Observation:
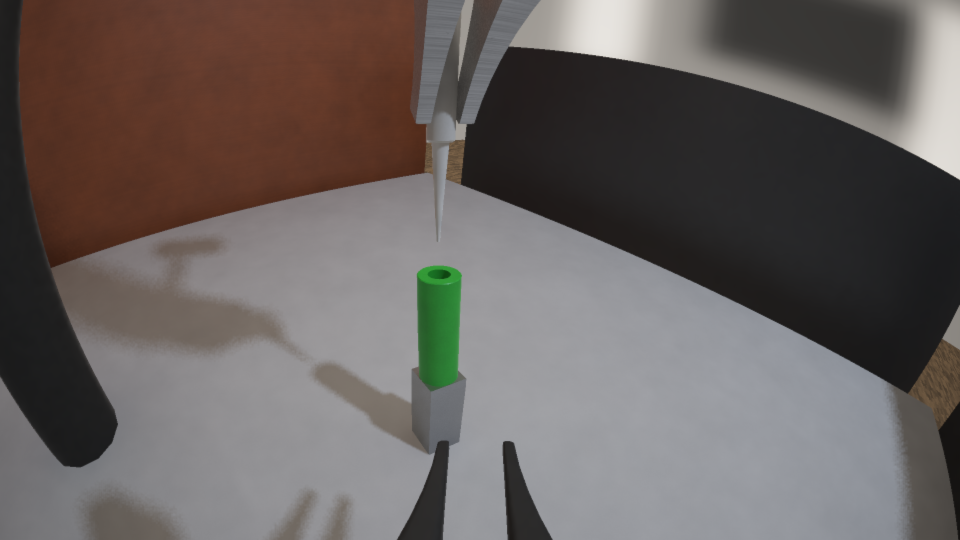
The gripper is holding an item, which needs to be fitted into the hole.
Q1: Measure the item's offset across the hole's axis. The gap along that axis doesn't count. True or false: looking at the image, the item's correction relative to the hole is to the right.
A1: True
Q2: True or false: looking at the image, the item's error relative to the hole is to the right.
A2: False
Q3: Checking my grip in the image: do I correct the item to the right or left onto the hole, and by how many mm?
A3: Right, 0.8 mm
